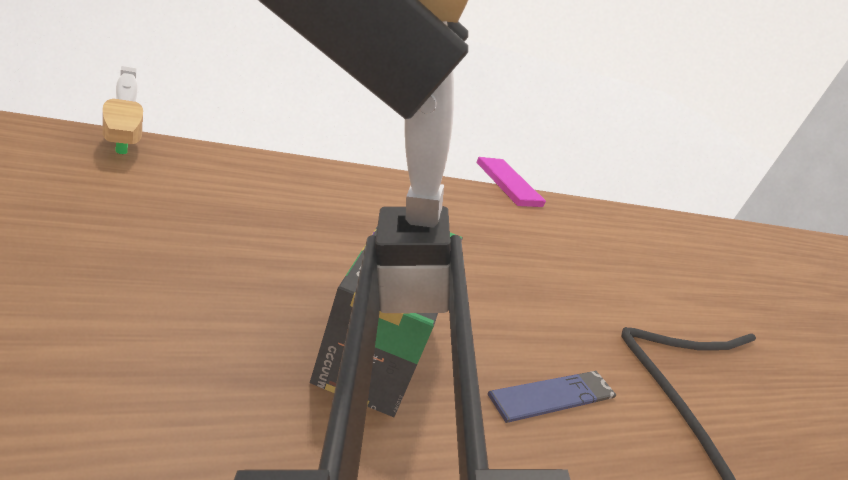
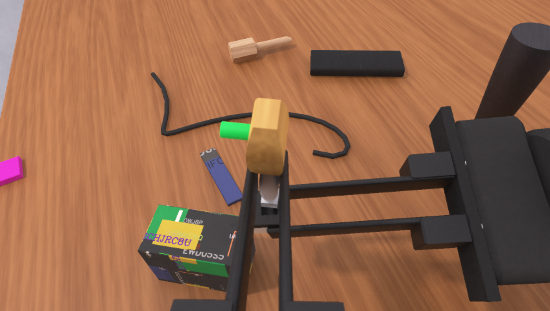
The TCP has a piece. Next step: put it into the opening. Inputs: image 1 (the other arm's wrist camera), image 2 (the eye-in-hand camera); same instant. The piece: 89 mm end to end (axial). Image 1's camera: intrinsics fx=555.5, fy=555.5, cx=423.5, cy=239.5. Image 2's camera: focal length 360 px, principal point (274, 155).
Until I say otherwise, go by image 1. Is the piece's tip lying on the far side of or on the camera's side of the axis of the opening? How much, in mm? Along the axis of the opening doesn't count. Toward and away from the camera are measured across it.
0.7 mm to the camera's side
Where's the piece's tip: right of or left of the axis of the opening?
Right
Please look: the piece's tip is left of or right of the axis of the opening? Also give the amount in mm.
2.9 mm right
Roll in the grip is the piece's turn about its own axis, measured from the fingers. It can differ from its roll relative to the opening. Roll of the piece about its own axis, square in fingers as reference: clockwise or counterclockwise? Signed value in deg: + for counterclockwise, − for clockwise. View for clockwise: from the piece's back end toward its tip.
-6
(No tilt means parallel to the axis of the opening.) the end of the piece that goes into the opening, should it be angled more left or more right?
right
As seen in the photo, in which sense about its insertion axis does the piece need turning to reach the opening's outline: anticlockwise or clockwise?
anticlockwise
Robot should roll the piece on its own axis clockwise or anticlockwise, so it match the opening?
anticlockwise
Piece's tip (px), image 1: (424, 219)
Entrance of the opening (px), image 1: (413, 223)
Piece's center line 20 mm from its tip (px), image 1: (427, 150)
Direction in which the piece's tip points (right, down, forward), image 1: [-0.04, 0.83, 0.56]
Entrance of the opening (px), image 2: (269, 207)
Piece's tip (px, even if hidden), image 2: (270, 200)
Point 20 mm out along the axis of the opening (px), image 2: (268, 197)
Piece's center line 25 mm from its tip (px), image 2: (269, 184)
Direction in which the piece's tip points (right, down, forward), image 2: [0.00, 0.42, 0.91]
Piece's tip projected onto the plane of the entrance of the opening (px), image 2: (270, 201)
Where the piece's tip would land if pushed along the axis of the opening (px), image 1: (424, 224)
